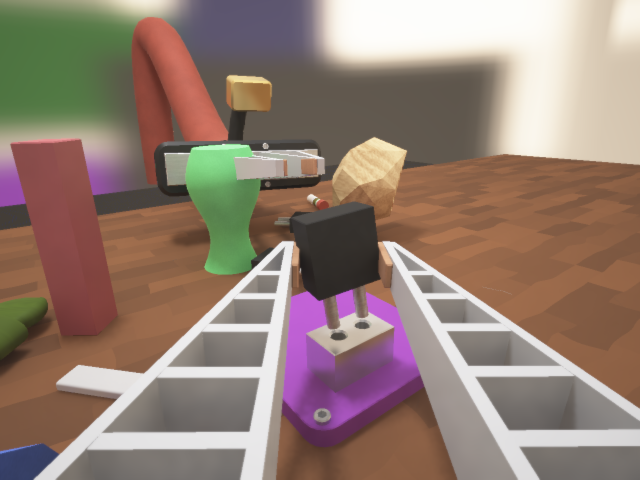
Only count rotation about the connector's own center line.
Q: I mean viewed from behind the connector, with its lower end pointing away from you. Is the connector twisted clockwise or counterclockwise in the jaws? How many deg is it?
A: counterclockwise, 23 degrees
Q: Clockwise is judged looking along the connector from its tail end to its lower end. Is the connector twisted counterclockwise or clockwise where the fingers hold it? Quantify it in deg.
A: counterclockwise, 23 degrees
